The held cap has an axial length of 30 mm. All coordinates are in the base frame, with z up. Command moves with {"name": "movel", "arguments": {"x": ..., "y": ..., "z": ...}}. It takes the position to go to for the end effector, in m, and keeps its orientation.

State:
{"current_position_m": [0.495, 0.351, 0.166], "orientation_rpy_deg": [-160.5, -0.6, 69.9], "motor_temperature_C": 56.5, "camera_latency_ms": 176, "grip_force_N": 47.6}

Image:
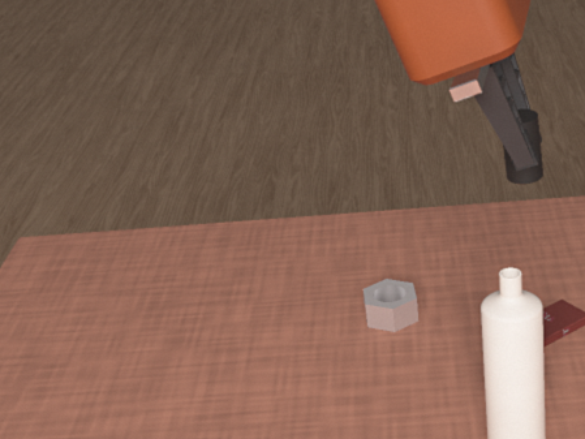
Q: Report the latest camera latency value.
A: 176 ms

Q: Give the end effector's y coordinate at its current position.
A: 0.351

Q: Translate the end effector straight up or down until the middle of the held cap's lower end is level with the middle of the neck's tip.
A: {"name": "movel", "arguments": {"x": 0.495, "y": 0.351, "z": 0.114}}

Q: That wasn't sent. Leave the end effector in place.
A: {"name": "movel", "arguments": {"x": 0.495, "y": 0.351, "z": 0.166}}
